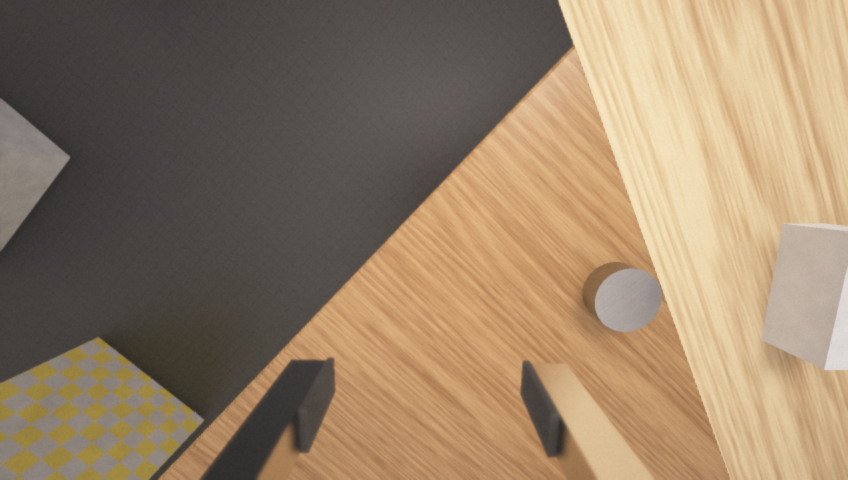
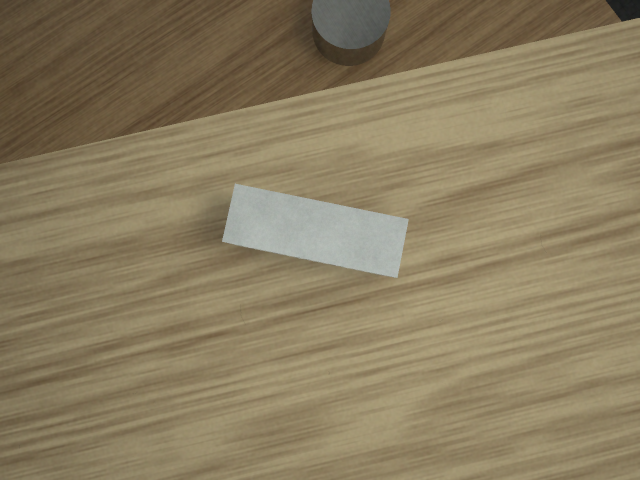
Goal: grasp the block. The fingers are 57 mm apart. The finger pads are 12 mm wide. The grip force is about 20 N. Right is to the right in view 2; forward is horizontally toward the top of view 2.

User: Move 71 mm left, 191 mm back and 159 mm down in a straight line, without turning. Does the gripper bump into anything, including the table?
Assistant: No
